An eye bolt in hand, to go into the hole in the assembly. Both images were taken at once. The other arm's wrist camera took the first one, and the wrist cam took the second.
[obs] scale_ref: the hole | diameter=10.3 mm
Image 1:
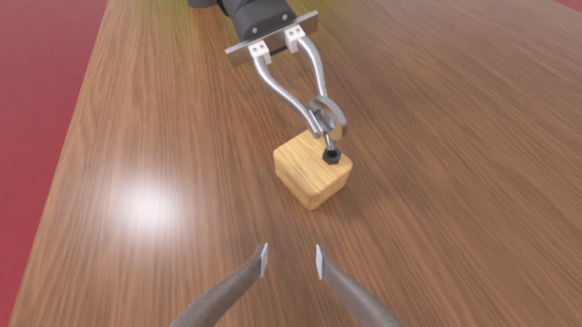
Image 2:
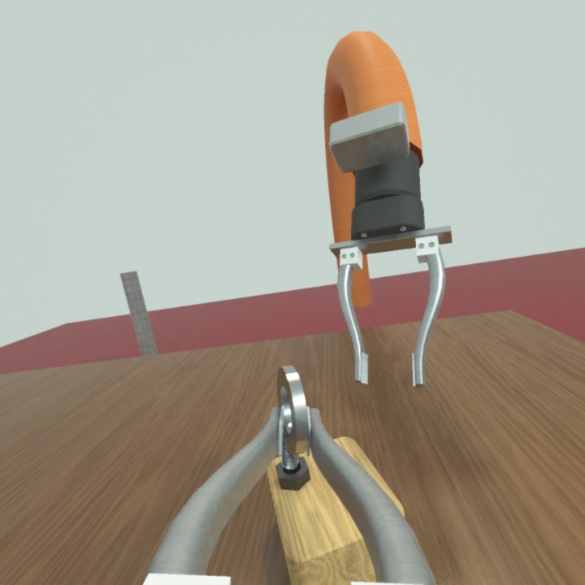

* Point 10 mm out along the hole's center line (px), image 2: (288, 452)
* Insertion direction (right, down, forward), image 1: [0.01, 0.55, 0.83]
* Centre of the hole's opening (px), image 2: (291, 467)
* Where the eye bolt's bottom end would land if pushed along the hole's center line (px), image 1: (330, 150)
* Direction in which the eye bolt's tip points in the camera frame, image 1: [0.24, 0.60, 0.76]
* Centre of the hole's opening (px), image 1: (332, 153)
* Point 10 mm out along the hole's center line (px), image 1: (333, 147)
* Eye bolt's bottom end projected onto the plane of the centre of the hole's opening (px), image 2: (291, 472)
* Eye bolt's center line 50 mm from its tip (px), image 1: (325, 107)

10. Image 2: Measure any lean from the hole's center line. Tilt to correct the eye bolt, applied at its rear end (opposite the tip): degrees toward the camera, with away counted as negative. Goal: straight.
-12°

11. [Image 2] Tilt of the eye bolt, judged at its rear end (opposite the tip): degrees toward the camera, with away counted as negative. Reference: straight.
12°

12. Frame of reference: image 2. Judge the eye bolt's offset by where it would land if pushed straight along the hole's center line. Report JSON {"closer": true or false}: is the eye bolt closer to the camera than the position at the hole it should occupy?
{"closer": true}
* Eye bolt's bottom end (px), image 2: (290, 462)

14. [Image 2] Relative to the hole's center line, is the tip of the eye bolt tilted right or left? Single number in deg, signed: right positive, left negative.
-9
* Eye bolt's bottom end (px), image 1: (331, 146)

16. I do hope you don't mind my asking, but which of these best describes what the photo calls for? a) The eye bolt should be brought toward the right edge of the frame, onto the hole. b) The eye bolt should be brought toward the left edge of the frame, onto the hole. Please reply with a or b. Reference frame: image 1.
a
